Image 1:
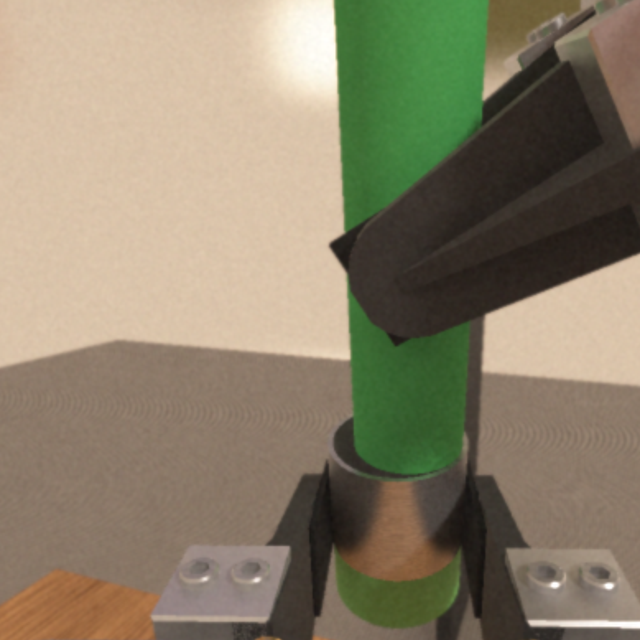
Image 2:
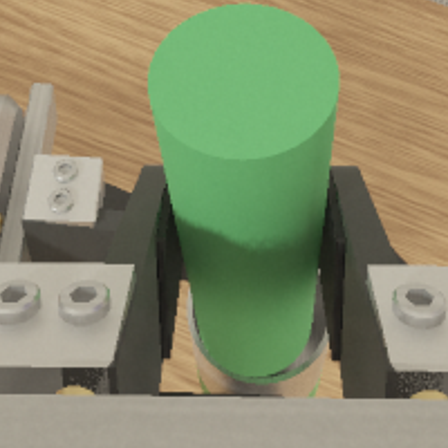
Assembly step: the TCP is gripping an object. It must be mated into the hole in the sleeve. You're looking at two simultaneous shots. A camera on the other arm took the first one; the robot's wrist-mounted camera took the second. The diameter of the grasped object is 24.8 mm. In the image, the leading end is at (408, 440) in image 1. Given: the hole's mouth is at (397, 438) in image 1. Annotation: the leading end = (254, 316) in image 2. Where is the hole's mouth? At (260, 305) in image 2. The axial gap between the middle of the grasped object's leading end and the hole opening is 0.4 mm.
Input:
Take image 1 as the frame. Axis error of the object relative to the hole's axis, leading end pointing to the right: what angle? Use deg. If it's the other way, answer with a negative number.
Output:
0
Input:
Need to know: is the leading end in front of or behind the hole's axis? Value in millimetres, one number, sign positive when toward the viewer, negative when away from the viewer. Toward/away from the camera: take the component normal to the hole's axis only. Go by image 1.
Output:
1
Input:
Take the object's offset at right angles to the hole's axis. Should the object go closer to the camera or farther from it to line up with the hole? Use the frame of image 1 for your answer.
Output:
Farther
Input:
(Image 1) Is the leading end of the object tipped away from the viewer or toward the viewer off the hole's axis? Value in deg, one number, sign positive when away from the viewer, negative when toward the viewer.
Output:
1
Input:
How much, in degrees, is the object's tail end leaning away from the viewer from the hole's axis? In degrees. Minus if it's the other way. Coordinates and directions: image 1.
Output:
-1
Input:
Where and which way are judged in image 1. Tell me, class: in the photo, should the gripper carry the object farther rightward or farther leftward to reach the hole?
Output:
It should carry it farther leftward.
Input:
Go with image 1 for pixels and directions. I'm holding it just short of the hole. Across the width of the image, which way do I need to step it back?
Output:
To the left.
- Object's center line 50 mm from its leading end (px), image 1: (409, 218)
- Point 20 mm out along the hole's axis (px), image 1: (397, 360)
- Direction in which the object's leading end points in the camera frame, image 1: [0.02, 0.89, 0.45]
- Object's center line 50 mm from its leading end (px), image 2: (249, 211)
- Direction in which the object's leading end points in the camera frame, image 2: [0.05, 0.65, 0.76]
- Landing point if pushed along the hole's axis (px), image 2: (254, 316)
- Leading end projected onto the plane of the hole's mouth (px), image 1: (408, 442)
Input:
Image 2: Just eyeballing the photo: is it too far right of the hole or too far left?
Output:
It's too far left.
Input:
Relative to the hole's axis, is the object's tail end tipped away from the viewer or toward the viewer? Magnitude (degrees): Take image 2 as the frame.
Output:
0°
